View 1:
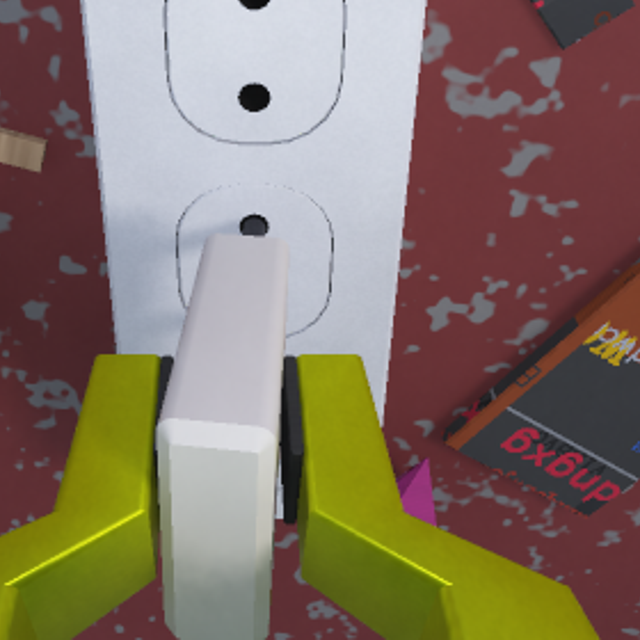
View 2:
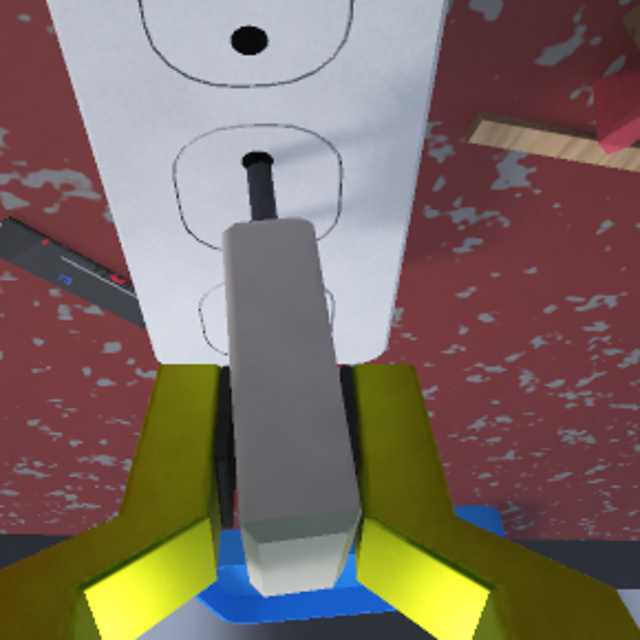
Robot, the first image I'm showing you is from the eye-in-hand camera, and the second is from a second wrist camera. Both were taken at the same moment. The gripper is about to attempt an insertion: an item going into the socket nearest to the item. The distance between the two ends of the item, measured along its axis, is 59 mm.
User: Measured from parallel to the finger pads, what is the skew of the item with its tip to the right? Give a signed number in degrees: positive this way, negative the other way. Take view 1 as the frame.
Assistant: +7
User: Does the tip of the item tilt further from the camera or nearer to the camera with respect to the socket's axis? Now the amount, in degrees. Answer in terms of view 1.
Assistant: 3 degrees further
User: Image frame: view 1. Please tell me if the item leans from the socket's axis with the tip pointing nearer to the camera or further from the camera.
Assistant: Further
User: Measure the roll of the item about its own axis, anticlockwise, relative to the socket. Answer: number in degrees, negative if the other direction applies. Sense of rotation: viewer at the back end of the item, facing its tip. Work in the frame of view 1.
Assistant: -1
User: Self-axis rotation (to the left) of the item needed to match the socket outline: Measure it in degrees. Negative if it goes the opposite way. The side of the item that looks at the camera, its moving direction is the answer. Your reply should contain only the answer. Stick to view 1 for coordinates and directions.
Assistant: +1
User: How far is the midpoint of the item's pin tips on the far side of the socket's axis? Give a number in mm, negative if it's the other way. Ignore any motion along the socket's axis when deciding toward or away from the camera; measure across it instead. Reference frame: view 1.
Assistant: -0.2
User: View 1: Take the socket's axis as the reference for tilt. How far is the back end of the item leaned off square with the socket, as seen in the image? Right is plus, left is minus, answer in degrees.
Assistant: -4°
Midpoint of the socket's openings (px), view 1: [254, 266]
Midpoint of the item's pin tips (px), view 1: [253, 268]
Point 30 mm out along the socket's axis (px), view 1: [252, 385]
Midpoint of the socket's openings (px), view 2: [259, 195]
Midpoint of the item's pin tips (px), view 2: [260, 199]
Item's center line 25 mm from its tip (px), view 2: [274, 325]
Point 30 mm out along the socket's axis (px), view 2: [262, 346]
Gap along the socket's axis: 0.8 mm
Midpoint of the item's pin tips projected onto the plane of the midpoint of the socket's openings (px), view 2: [260, 196]
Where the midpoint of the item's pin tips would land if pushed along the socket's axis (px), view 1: [253, 265]
